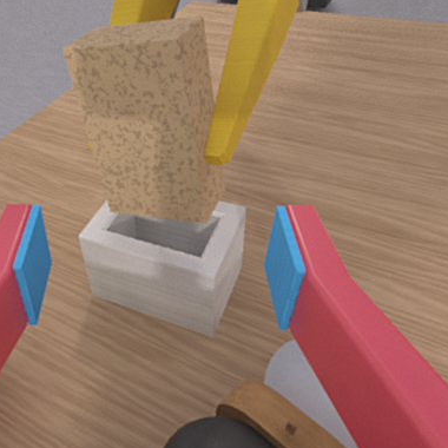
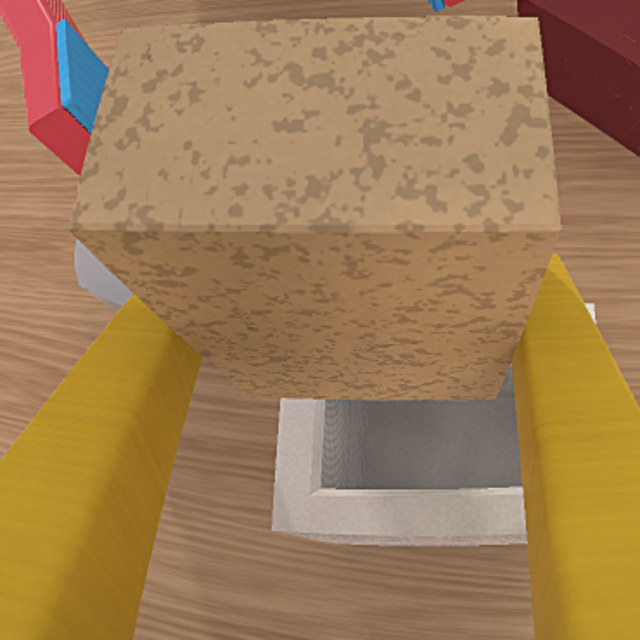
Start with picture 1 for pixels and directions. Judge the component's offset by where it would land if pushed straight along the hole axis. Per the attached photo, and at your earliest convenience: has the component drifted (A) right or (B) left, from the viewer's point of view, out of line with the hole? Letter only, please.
A
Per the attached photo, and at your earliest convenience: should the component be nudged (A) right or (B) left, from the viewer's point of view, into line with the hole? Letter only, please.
B
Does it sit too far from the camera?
No.
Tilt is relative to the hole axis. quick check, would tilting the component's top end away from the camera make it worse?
yes
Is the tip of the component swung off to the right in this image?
Yes.
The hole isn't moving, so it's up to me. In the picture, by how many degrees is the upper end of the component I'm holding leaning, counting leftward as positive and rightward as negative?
7°
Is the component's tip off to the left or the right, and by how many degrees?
The right, 7°
